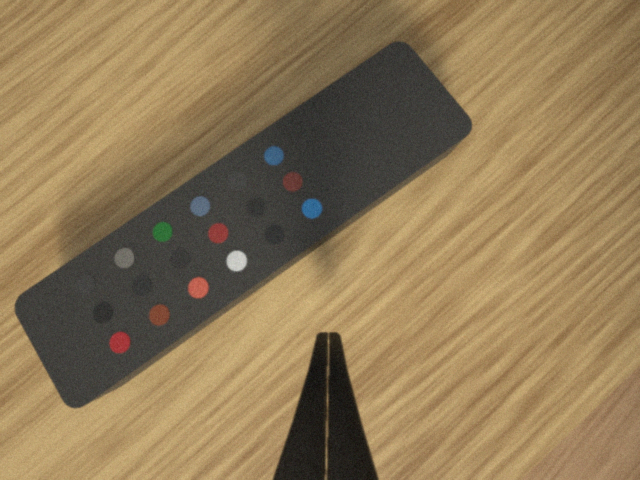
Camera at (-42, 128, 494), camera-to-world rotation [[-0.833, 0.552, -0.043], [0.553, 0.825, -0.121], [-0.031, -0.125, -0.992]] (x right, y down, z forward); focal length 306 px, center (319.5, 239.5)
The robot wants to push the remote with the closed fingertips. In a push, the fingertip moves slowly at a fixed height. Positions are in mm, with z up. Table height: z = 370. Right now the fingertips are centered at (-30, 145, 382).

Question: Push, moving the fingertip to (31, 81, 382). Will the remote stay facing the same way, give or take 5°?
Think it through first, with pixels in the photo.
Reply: The push goes from (328, 336) to (95, 281).
In the photo, it goes mostly left.
The center of mass is at (252, 218).
The push's line passes below the center of mass.
Pushing left, below the center of mass, turns it clockwise.
Answer: No.
